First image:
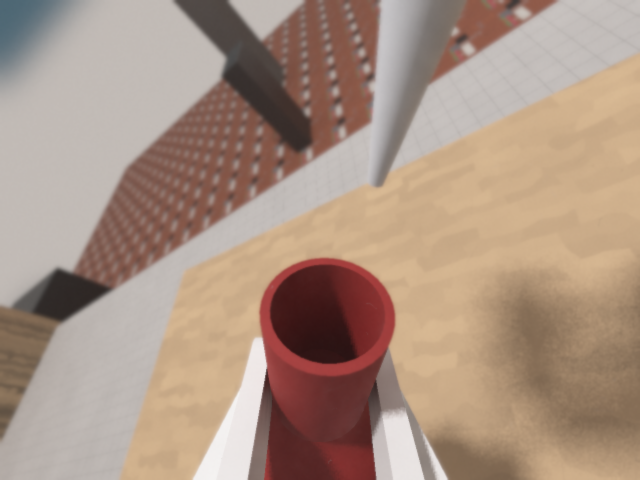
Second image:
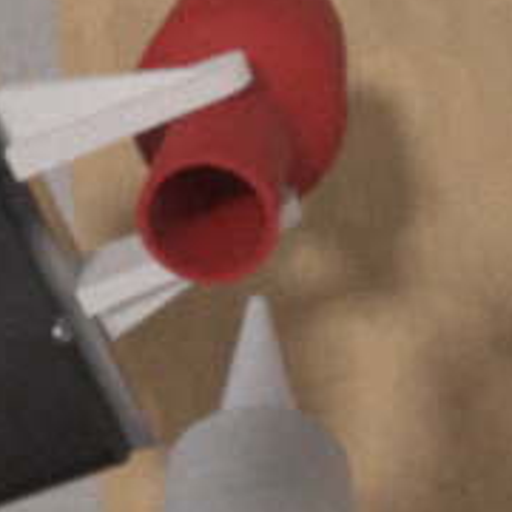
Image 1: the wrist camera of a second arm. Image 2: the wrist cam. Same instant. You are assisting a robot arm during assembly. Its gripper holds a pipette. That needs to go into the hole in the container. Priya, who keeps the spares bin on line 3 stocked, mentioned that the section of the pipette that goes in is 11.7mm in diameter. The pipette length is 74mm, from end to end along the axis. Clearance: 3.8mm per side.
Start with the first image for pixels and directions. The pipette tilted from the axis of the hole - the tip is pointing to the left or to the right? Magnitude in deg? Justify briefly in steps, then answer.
Tip at [375, 182]
10 mm back along its center line: [393, 113]
If it were straight, that would be at [388, 115]
The difference has a component of 4.7 px to the right
At about 8.23 px/mm, that's 4.7 / 8.23 = 0.6 mm
Its tail end leans asin(0.6 / 10) = 3° that way, so its tip points to the left
Answer: 3° left

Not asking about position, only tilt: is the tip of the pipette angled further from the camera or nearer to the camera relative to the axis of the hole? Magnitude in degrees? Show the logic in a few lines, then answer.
If it were straight, the pipette would be seen about 56° from end-on
It's seen about 60° from end-on
Its tail end leans 60 - 56 = 4° further from the camera, so its tip points nearer to the camera
Answer: 4° nearer

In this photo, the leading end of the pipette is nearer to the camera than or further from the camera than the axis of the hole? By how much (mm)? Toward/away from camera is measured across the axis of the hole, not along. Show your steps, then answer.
The first image: tip at [375, 182], hole at [327, 308]
The second image: tip at [257, 302], hole at [207, 221]
Let g be the gap along the axis, d the offset away from the first image's camera, and s the offset to the right in the first image
s ≈ 4.3 mm
In the first image it looks 18.2 mm out along the axis: 0.55 g + 0.83 d - 0.06 s = 18.2
In the second image it looks 8.9 mm out along the axis: 0.45 g - 0.4 d + 0.8 s = 8.9
Solving: g = 20.1 mm, d = 8.9 mm
Answer: 8.9 mm further

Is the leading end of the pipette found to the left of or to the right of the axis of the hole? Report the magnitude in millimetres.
4.3 mm right
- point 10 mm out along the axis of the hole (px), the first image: [331, 269]
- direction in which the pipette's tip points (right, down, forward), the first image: [-0.11, 0.75, 0.65]
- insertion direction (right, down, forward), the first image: [-0.04, 0.71, 0.70]
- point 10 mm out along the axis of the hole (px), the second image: [198, 250]
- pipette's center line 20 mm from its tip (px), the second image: [258, 391]
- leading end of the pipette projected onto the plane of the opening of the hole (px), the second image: [267, 238]
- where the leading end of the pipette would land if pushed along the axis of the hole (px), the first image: [358, 271]

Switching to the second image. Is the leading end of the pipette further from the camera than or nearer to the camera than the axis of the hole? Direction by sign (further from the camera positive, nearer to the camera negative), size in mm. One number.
0.7

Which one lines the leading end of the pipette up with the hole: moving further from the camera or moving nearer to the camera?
nearer

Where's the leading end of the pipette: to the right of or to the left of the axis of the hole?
right
